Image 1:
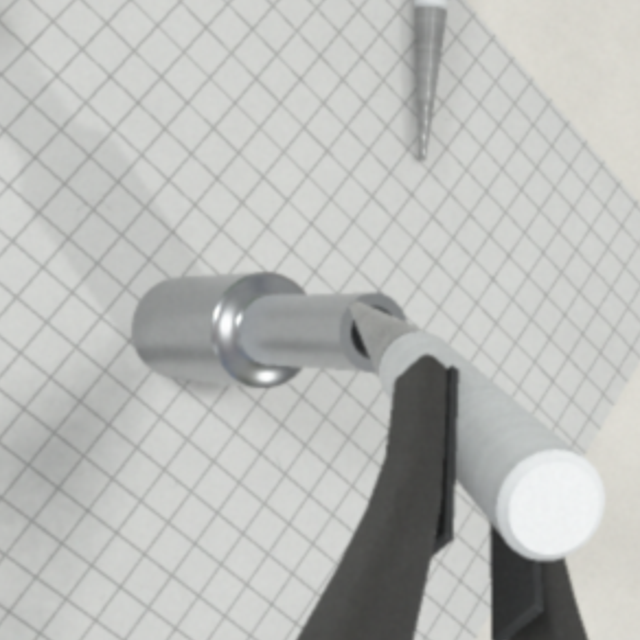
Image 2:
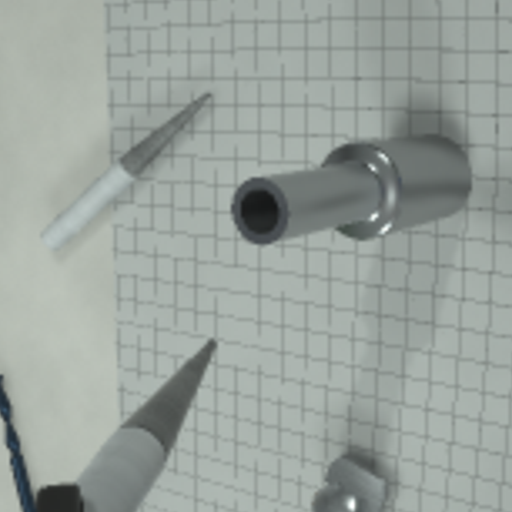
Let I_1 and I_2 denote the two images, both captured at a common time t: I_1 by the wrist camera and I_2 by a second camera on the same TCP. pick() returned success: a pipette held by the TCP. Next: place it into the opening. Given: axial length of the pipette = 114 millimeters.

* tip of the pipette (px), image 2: (211, 344)
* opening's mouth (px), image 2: (259, 211)
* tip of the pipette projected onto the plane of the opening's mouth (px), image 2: (302, 310)
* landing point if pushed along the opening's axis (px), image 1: (262, 307)
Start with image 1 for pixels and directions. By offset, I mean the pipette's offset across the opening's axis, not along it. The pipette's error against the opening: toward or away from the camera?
Toward
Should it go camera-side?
No.
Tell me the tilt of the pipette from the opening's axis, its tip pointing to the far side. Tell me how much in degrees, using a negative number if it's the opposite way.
19
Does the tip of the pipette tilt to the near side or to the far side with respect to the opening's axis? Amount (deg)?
far side, 19 degrees
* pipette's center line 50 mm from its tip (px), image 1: (414, 366)
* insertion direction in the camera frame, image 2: [0.69, -0.25, 0.68]
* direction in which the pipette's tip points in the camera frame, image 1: [-0.27, -0.11, 0.96]
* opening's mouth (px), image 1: (374, 332)
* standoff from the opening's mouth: 39.9 mm
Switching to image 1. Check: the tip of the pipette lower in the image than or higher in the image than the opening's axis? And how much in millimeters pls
higher, 5.1 mm
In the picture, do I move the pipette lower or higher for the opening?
Move it lower in the picture.
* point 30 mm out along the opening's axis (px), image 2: (190, 226)
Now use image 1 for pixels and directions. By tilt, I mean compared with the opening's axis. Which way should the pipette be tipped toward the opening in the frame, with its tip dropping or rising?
dropping
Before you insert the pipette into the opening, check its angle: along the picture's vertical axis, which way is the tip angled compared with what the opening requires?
Up
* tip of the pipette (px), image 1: (355, 307)
